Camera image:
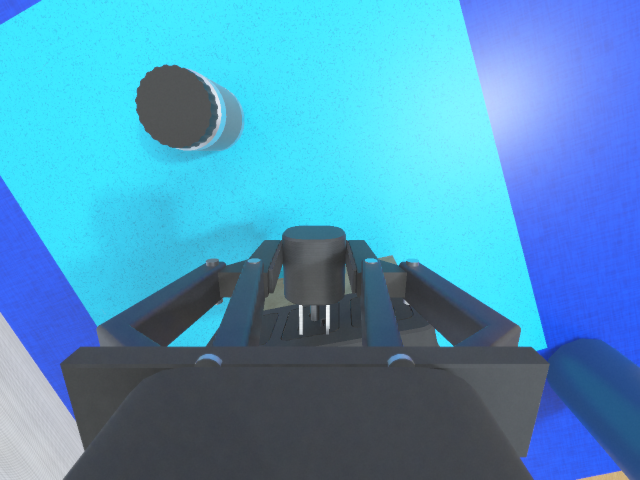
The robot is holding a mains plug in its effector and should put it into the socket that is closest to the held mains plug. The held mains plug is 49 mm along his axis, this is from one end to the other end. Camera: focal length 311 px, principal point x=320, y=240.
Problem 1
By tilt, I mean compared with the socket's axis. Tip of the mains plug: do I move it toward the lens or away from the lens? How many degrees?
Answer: Toward the lens, 4°
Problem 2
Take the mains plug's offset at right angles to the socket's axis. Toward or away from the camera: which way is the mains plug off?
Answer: Toward the camera
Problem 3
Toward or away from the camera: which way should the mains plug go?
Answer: Away from the camera
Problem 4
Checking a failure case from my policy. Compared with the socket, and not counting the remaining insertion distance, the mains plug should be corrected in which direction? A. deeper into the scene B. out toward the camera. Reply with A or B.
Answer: A
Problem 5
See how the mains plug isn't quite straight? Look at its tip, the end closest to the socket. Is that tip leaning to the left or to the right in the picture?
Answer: Left
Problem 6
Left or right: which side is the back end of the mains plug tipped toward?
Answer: Right
